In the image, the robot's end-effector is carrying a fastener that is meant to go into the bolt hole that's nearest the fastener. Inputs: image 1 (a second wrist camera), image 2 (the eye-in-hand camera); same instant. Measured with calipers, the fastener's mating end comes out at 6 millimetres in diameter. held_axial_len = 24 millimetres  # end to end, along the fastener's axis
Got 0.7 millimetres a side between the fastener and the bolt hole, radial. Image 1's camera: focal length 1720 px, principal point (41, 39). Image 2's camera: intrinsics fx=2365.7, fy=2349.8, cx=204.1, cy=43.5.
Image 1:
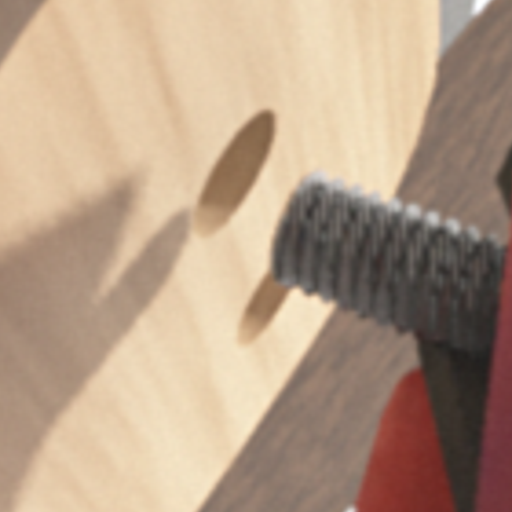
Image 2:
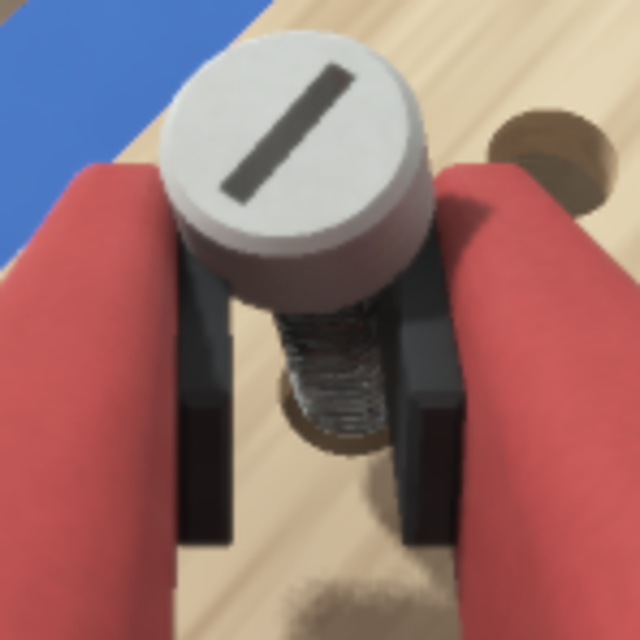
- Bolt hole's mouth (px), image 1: (235, 174)
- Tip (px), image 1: (295, 225)
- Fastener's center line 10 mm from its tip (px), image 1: (493, 303)
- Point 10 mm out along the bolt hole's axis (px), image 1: (410, 276)
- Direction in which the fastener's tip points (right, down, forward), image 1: [-0.82, -0.30, 0.48]
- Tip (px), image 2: (353, 385)
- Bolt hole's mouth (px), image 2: (349, 391)
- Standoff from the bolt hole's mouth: 4.4 mm
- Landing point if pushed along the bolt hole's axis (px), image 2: (349, 423)
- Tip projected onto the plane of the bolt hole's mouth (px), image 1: (219, 181)
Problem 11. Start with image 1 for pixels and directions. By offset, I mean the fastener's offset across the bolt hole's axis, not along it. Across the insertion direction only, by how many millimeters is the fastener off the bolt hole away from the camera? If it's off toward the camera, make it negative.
-1.7 mm
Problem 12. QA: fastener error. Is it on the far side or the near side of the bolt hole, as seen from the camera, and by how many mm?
Near side, 1.7 mm
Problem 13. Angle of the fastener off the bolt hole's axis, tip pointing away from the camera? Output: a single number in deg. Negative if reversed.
+4
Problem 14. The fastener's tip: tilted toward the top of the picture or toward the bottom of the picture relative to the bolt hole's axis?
Down
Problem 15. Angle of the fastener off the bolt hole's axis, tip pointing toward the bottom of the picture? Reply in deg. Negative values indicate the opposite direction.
+9
